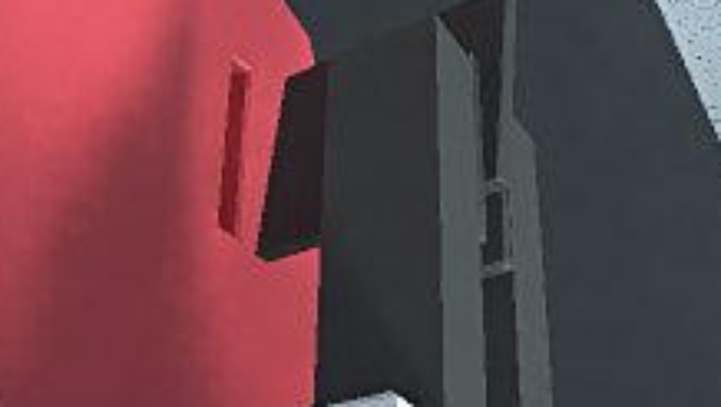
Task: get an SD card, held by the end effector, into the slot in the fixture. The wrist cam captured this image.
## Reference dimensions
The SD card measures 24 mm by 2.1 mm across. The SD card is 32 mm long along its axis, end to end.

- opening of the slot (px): (235, 143)
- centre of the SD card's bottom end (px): (275, 167)
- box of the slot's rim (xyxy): [220, 57, 249, 236]
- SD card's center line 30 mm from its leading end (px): (492, 86)
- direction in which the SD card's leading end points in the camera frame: [-0.77, 0.30, 0.56]
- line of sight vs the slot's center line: 56.6°
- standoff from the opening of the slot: 0.0095 m
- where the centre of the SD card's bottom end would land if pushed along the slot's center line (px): (212, 191)
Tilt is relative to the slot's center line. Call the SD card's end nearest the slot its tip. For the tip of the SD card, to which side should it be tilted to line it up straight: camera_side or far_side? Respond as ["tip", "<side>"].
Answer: ["tip", "camera_side"]
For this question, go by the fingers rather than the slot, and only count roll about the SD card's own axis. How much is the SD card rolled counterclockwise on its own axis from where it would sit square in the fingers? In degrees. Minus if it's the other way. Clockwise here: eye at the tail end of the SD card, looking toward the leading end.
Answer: +0.5
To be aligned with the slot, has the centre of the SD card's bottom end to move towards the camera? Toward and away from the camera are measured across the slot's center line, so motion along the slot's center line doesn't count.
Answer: no
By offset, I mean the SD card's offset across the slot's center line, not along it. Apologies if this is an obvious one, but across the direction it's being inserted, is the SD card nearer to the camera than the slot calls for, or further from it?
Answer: nearer
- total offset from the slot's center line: 0.0095 m
